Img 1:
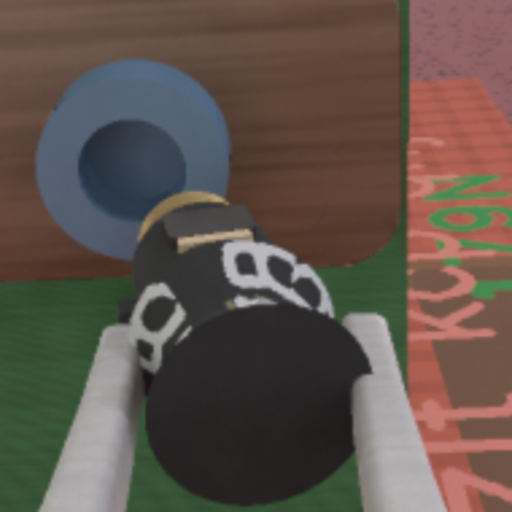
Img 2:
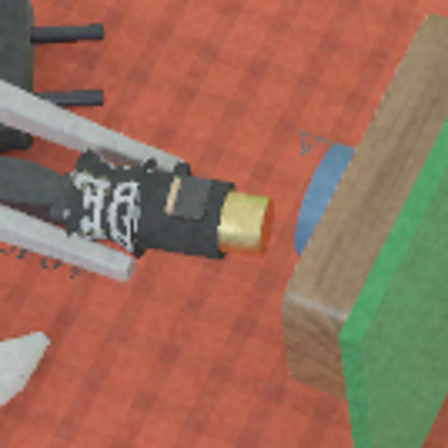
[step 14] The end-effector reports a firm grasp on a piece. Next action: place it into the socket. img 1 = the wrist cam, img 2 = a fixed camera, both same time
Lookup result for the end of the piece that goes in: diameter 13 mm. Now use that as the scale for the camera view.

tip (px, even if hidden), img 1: (190, 239)
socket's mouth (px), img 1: (132, 171)
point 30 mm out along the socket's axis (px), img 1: (104, 271)
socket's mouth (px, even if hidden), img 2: (319, 199)
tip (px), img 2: (266, 227)
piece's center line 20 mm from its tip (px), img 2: (173, 212)
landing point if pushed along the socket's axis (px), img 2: (306, 242)
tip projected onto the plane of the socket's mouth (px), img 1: (194, 212)
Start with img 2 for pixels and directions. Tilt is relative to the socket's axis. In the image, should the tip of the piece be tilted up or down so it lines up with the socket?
down
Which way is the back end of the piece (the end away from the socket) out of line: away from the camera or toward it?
Toward it
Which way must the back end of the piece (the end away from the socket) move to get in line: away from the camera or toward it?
Away from the camera
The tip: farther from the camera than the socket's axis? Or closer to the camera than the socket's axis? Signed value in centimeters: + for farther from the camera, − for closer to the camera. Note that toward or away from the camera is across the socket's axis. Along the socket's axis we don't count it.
0.2
